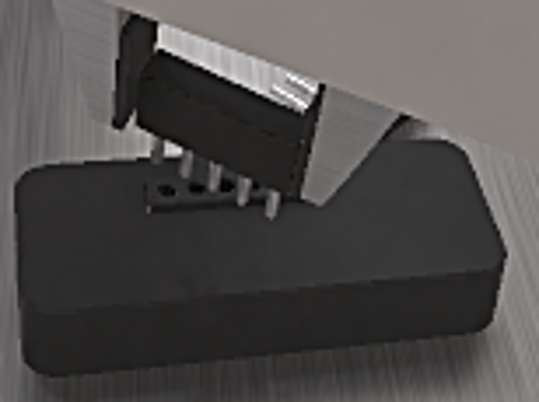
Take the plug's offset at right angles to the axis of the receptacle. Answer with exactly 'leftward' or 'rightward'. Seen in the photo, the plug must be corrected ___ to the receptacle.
rightward

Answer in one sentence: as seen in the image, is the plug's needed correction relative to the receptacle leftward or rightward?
Its needed correction is rightward.

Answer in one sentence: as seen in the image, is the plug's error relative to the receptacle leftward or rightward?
Its error is leftward.

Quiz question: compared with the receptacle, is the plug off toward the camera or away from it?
Toward it

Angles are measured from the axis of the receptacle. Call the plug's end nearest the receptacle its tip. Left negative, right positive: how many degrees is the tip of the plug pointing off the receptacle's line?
-3°

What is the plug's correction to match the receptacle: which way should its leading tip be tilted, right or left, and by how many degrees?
Right, 3 degrees

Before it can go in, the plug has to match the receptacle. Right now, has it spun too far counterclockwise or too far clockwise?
clockwise

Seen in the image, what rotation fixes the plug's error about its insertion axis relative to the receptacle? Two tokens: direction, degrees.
anticlockwise 35

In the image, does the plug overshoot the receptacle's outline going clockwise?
Yes.

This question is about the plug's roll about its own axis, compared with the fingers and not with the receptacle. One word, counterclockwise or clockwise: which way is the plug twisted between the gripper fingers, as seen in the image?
clockwise

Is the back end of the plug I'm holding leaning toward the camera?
Yes.

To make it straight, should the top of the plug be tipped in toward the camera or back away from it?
It should be tipped 15 degrees back away from the camera.
